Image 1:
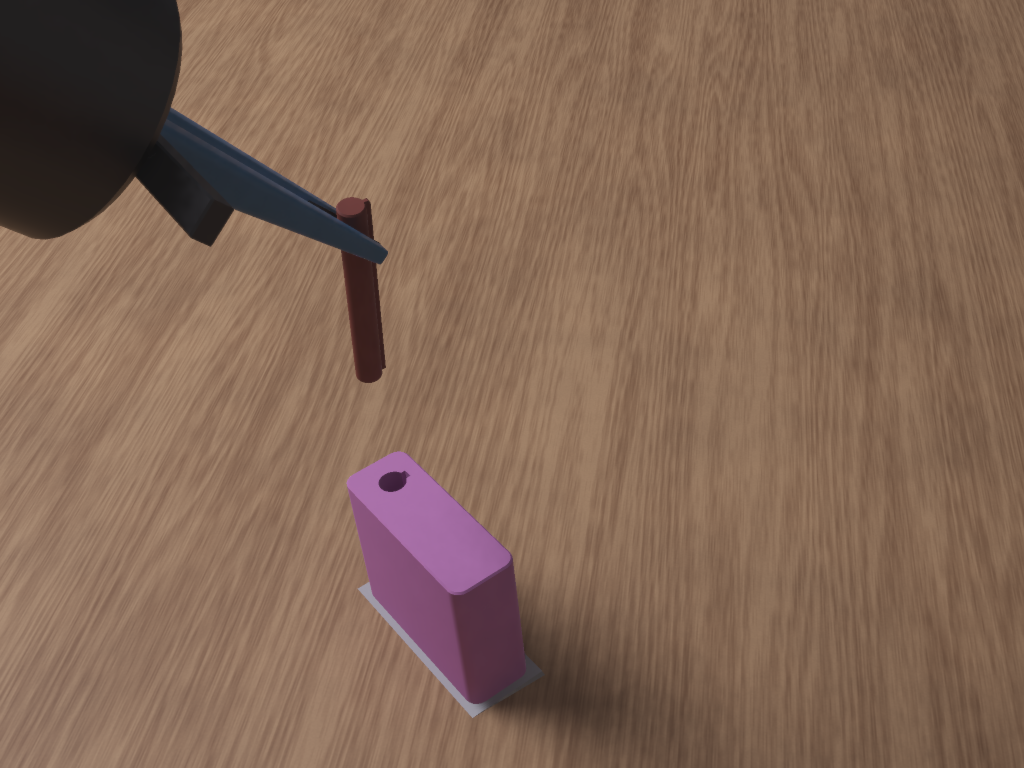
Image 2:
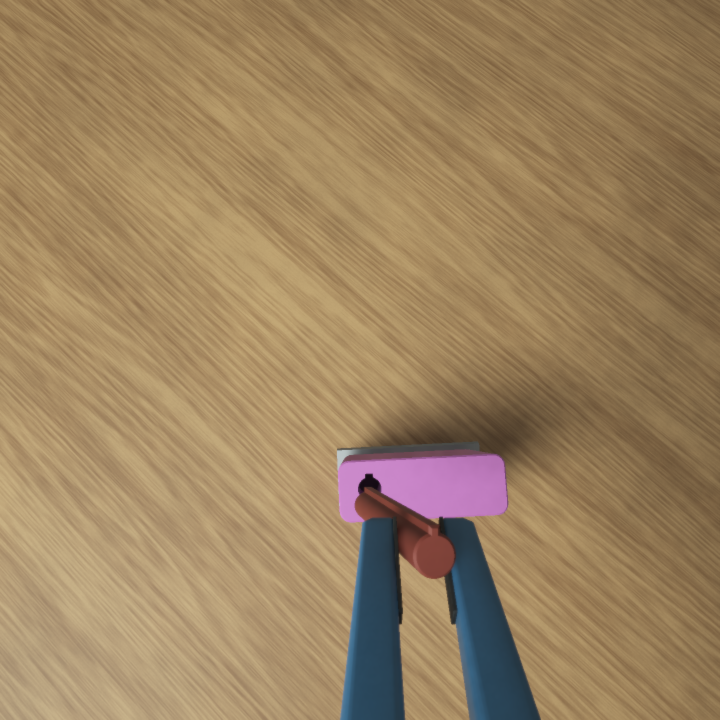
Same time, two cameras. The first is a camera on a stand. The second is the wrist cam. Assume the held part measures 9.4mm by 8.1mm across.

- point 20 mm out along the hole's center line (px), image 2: [370, 495]
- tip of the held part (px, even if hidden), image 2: [367, 504]
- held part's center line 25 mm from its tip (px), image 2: [384, 518]
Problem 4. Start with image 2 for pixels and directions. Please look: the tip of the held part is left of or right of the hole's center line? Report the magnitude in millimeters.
left, 1.6 mm
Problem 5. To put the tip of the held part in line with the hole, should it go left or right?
right
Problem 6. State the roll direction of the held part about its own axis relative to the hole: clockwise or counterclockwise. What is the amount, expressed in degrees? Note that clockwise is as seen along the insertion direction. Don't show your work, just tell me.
clockwise, 3 degrees
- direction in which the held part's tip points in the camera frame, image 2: [-0.17, 0.13, 0.98]
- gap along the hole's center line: 45.4 mm
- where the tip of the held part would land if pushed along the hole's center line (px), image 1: [390, 478]
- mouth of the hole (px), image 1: [392, 481]
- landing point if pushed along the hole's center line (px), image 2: [365, 488]
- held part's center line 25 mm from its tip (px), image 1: [363, 317]
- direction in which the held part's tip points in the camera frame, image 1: [-0.01, 0.65, 0.76]
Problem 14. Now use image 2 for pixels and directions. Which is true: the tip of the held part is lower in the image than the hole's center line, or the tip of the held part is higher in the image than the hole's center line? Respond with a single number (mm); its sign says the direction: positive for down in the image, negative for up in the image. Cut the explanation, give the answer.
0.0
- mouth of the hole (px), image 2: [369, 489]
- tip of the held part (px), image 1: [369, 374]
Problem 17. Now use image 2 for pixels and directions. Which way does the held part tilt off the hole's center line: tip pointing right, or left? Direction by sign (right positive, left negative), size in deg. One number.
-10
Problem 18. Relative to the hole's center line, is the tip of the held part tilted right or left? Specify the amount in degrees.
left, 10 degrees
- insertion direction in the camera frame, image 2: [0.00, 0.13, 0.99]
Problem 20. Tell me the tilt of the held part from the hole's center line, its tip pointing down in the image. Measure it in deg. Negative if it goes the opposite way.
0
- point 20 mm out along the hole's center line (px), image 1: [383, 437]
